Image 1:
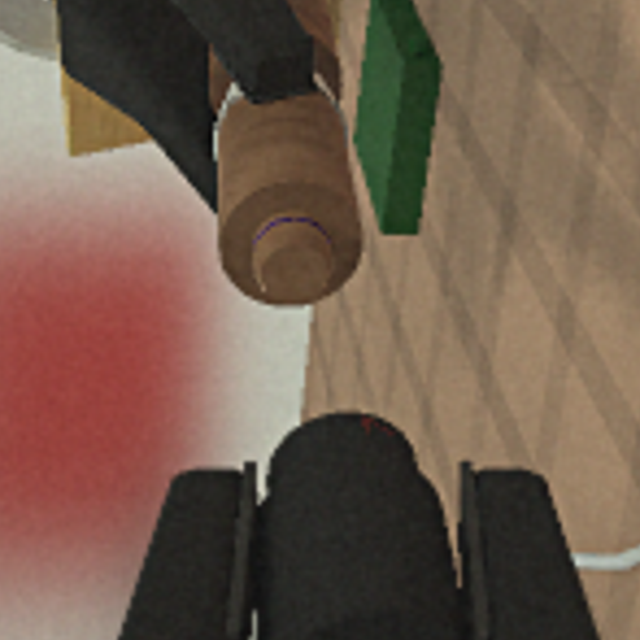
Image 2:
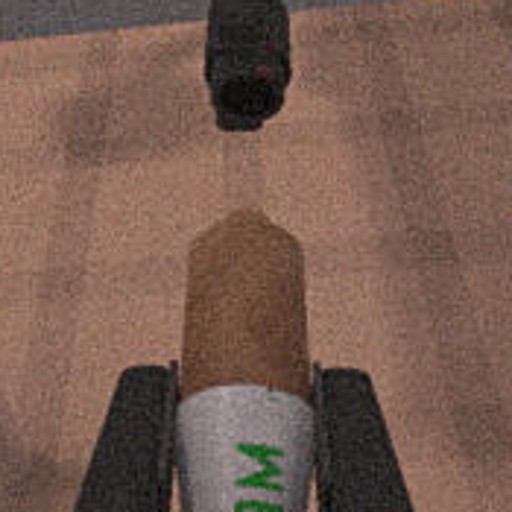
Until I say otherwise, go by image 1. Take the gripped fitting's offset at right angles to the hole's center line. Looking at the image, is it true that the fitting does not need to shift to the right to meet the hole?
No
